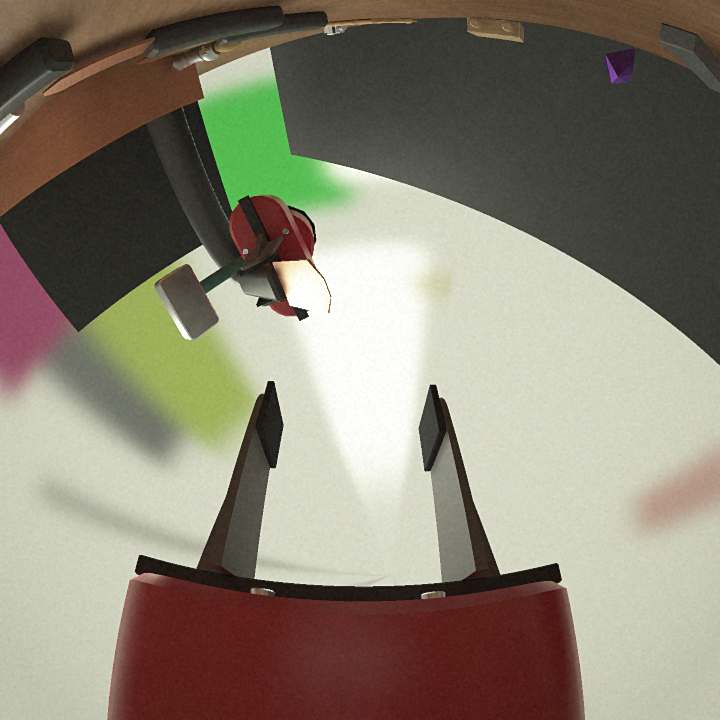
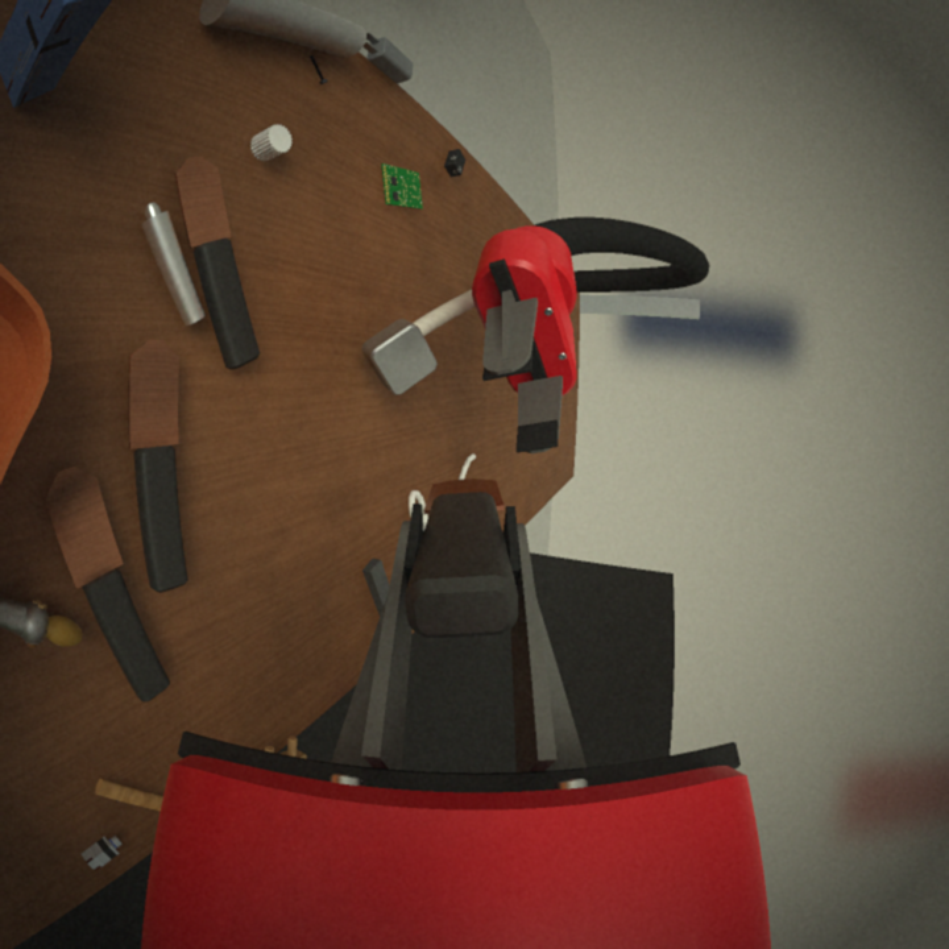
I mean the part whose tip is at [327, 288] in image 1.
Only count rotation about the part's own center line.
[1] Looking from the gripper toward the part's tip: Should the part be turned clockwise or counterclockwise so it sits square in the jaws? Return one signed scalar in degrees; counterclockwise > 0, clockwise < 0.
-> -4.8
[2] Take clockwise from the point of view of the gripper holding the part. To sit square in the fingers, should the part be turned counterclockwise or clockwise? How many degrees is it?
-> 4.8° clockwise
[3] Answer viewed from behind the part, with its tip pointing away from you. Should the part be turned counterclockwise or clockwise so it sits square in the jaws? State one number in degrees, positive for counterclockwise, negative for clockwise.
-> -4.8
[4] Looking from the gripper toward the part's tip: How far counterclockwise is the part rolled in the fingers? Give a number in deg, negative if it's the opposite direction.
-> +4.8
